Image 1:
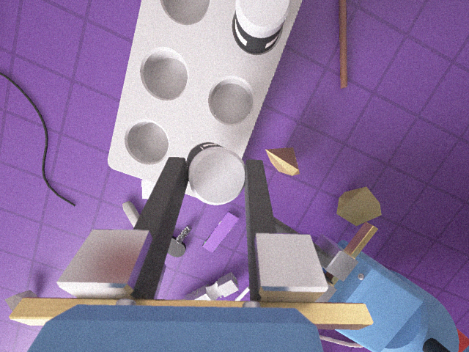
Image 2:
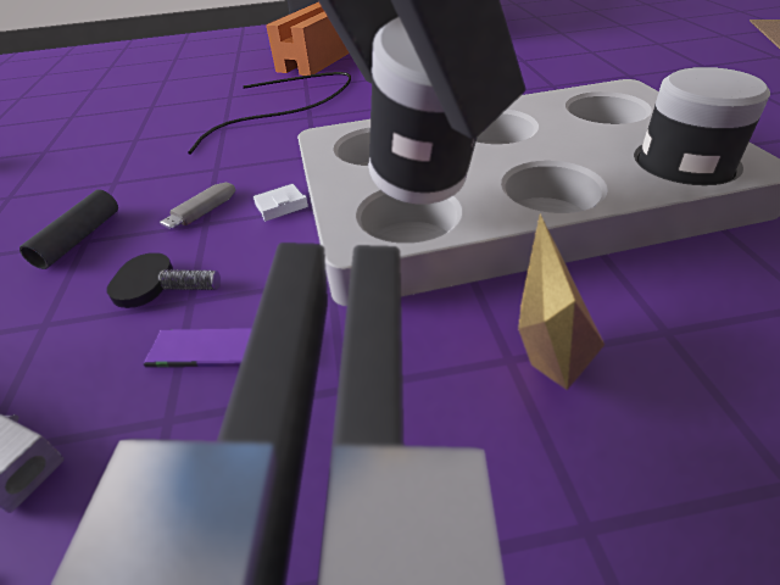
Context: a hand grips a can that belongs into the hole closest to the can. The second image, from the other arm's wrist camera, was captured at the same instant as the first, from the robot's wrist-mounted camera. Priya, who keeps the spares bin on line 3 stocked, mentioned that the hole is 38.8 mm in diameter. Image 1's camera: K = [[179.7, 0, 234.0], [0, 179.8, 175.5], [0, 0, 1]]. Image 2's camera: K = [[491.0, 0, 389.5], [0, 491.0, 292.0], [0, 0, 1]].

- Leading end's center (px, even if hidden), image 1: x=207, y=162
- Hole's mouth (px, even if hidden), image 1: x=209, y=165
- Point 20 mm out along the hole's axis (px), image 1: x=206, y=169
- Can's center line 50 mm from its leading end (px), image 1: x=219, y=178
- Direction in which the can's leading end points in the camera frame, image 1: [-0.29, -0.26, 0.92]
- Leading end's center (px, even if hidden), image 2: x=417, y=171
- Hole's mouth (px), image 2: x=408, y=211
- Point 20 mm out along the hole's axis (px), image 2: x=406, y=165
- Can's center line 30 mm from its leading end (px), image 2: x=427, y=103
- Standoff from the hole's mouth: 16 mm
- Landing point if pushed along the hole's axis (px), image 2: x=418, y=207
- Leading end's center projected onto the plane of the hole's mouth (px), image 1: x=209, y=160

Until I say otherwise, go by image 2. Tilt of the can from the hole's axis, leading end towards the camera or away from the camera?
Away

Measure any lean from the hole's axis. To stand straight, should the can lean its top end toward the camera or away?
away

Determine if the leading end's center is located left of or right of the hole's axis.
Right

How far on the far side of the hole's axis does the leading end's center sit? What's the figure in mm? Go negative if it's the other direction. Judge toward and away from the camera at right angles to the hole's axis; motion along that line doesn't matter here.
3

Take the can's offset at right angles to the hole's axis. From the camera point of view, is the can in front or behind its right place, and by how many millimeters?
Behind, 3 mm
